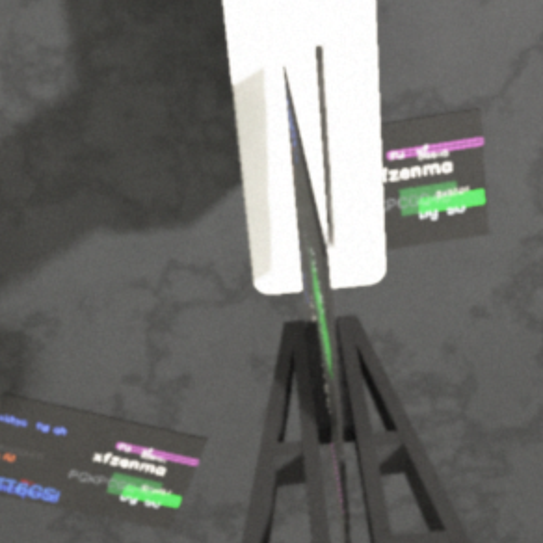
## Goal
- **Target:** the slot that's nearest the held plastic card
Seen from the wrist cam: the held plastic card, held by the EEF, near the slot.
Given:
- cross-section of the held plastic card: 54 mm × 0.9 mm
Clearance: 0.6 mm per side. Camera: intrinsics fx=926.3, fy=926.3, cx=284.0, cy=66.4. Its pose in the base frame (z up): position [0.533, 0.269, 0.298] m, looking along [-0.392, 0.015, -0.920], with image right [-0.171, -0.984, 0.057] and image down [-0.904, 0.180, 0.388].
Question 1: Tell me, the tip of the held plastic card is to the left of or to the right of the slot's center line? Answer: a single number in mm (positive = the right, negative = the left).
-8
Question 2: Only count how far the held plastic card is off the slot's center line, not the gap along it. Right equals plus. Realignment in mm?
8 mm
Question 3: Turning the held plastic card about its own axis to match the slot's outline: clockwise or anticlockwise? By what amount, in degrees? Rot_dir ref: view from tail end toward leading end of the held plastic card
0°
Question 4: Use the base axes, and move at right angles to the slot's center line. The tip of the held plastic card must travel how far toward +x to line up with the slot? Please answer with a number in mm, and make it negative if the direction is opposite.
-1
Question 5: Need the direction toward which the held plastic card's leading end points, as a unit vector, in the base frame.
[-0.10, 0.03, -1.00]
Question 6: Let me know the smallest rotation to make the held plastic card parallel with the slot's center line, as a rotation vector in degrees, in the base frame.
[-1, -6, 0]
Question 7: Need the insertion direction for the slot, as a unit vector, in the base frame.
[0.00, 0.00, -1.00]
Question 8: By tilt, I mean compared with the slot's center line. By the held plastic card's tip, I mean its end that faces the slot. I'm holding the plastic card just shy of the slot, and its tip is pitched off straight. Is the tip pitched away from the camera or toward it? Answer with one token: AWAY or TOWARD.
AWAY
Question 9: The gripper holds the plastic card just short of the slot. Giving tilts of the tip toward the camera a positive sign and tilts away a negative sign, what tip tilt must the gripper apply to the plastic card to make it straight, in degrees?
+6°
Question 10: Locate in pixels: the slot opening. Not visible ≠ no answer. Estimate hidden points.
(325, 152)
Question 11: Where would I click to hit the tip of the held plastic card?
(293, 177)
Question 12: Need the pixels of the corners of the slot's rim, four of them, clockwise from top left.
(314, 47), (323, 46), (336, 248), (327, 249)
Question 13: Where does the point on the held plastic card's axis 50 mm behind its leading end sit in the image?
(314, 293)
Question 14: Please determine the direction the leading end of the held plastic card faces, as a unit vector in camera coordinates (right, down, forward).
[-0.07, -0.29, 0.95]
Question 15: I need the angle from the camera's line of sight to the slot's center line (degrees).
29°
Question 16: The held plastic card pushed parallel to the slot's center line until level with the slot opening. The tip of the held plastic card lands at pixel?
(290, 156)
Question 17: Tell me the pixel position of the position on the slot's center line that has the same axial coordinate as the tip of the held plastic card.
(329, 174)
